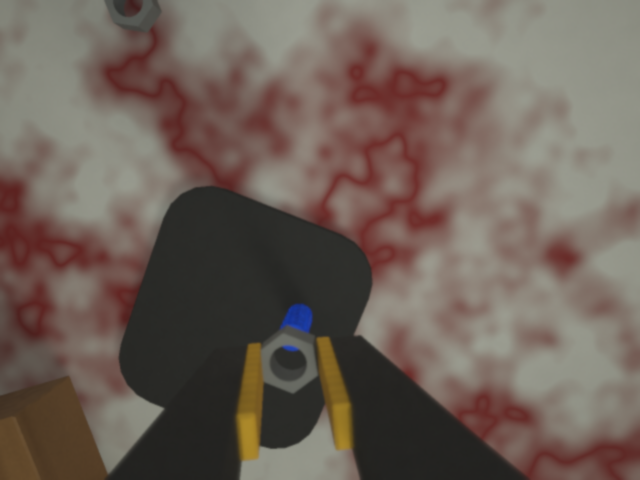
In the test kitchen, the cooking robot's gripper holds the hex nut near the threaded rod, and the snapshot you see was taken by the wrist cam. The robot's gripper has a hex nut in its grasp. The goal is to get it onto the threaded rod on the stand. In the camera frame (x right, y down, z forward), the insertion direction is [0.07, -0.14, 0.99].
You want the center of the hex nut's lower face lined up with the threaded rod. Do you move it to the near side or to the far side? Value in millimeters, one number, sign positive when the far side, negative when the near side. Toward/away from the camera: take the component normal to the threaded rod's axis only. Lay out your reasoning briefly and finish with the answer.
Leading end at (291,352), threaded rod at (292,337)
Gap along the axis ≈ 8.7 mm
Pushed straight on, it lands at (297,337)
Its miss has a component of 2.1 px to the near side
Scale that way ≈ 4.72 px/mm
Offset = 2.1 / 4.72 = 0.4 mm
Answer: 0.4
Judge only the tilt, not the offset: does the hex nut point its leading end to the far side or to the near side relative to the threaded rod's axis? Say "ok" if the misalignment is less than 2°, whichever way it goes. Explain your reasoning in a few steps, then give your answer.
Leading end at (291,352)
10 mm back along its center line: (284,375)
If it were straight, that would be at (284,375)
The difference has a component of 0.0 px to the far side
At about 5.75 px/mm, that's 0.0 / 5.75 = 0.0 mm
Its back end leans asin(0.0 / 10) = 0° that way
Answer: ok
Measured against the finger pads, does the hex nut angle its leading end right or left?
right
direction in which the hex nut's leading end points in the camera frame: [0.07, -0.14, 0.99]
